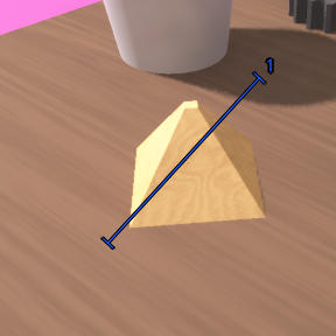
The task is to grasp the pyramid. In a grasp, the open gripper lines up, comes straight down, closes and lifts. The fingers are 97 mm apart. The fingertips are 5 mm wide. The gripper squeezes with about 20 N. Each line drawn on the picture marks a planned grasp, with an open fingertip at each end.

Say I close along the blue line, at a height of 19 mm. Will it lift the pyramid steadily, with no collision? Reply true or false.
false
